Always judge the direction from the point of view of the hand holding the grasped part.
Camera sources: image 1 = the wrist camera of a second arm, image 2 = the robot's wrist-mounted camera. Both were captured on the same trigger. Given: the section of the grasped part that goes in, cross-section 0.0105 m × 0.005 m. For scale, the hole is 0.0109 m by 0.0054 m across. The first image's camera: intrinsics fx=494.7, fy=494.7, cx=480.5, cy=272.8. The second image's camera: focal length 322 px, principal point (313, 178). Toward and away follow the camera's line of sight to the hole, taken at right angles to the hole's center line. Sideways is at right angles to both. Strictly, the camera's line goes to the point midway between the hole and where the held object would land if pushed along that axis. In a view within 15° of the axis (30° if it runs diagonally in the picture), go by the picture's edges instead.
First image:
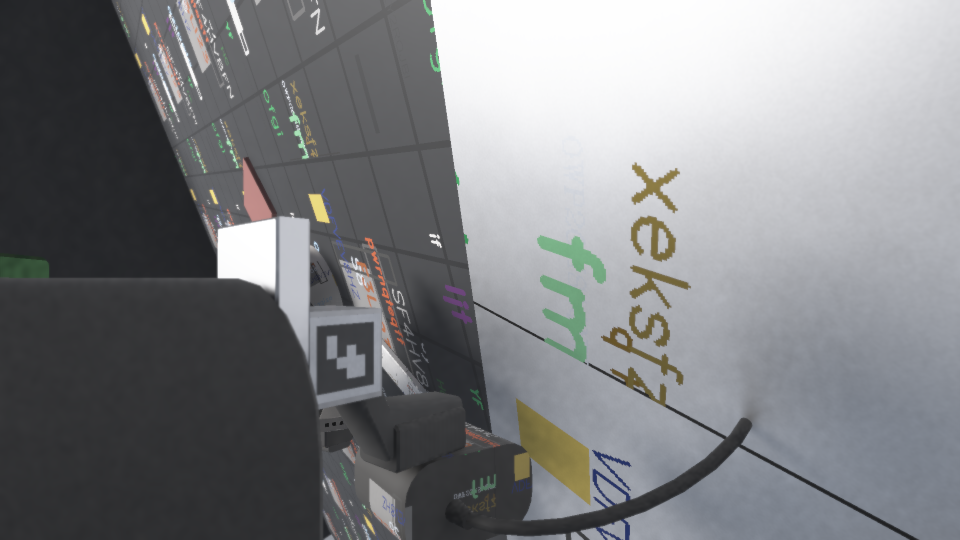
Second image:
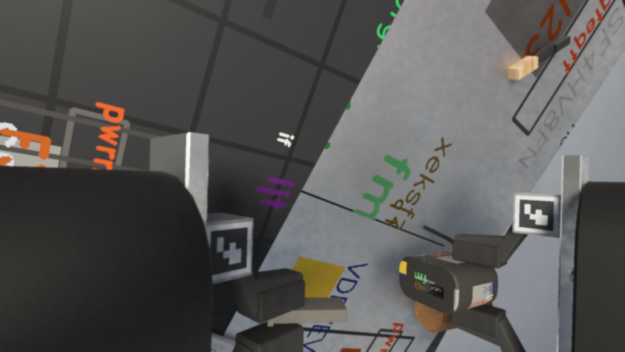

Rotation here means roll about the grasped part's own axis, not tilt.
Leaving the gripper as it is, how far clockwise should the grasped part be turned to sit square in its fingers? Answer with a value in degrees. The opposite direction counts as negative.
-5
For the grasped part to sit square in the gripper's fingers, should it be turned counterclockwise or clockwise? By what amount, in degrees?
counterclockwise, 5°
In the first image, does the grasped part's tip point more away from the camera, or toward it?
toward
